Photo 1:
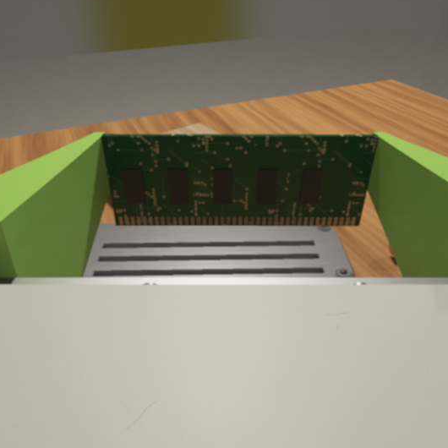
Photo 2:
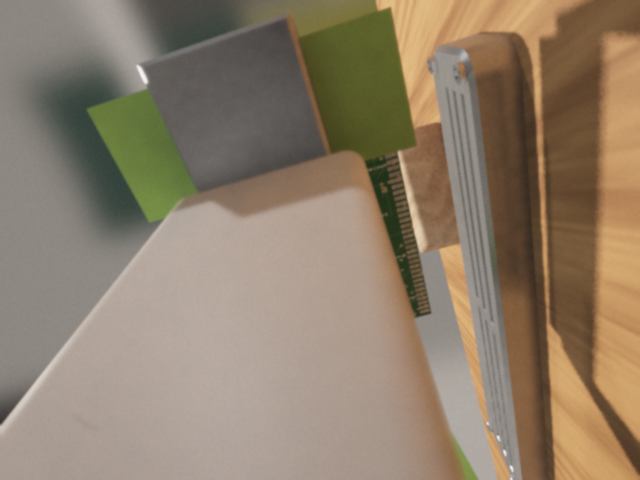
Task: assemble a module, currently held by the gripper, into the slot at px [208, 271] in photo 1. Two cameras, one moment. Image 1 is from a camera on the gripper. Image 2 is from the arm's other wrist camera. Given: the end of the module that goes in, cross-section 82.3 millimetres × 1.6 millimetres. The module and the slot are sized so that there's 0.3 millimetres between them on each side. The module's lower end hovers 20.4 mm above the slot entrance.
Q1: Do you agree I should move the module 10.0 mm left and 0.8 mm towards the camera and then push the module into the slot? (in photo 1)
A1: No. Tilt the module's back end 3.4° away from the camera, pivoting on its leading end. Then make that move, and guide it straight in.
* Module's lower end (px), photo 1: [237, 224]
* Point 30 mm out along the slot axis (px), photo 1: [207, 202]
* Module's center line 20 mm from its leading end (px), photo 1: [238, 175]
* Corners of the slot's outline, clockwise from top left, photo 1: [98, 271], [318, 268], [319, 272], [96, 275]
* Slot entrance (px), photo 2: [479, 225]
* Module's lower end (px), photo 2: [410, 213]
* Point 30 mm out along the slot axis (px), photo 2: [387, 248]
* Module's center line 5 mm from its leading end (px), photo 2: [395, 218]
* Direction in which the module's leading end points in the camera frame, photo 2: [0.96, -0.28, -0.08]
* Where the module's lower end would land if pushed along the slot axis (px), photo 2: [475, 196]
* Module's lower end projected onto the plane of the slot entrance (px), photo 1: [236, 270]
